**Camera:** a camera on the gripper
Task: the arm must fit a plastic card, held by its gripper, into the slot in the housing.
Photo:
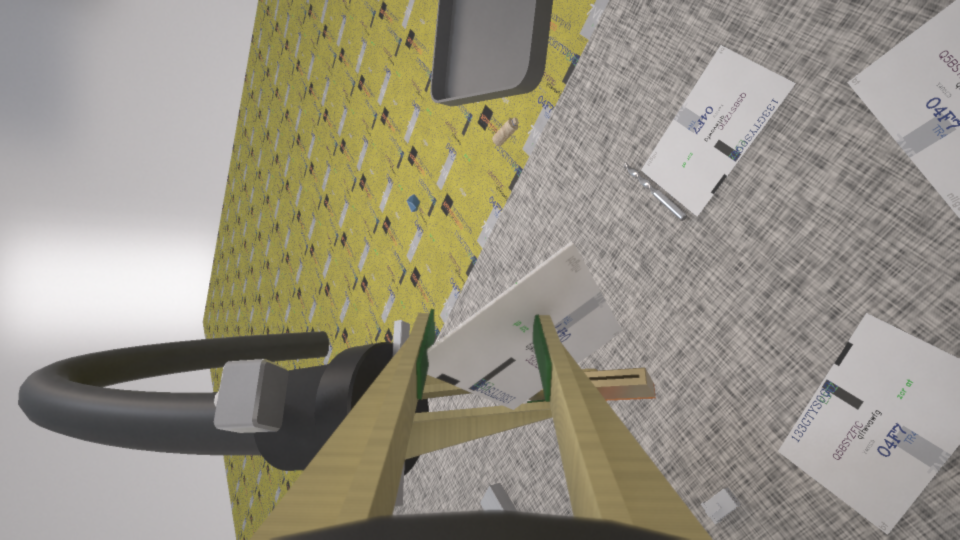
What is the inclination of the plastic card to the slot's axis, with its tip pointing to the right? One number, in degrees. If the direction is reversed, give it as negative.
0
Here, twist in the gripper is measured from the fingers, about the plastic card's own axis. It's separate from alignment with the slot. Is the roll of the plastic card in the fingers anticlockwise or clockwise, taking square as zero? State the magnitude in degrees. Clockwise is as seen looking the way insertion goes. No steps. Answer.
32 degrees anticlockwise
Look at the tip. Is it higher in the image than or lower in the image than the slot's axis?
Lower
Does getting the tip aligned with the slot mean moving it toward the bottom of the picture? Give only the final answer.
No
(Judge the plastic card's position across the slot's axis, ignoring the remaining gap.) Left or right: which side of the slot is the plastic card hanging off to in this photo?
right
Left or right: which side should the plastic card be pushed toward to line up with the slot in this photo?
left
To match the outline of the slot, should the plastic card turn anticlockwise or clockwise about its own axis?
Clockwise
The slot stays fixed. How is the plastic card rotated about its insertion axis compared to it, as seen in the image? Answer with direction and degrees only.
counterclockwise 32 degrees
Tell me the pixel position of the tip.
(566, 370)
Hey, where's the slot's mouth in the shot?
(576, 379)
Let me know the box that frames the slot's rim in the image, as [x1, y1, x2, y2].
[519, 374, 637, 384]
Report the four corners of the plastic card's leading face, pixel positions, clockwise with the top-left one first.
(515, 406), (618, 331), (620, 333), (516, 407)
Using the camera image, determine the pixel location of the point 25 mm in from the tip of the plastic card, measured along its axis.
(550, 356)
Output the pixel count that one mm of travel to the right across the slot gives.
2.2
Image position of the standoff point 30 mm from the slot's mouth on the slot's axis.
(559, 366)
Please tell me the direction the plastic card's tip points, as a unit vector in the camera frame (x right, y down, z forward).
[0.38, 0.36, 0.85]
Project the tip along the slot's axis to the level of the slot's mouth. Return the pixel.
(581, 382)
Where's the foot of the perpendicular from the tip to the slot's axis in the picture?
(561, 367)
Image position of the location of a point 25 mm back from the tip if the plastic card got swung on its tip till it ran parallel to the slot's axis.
(550, 356)
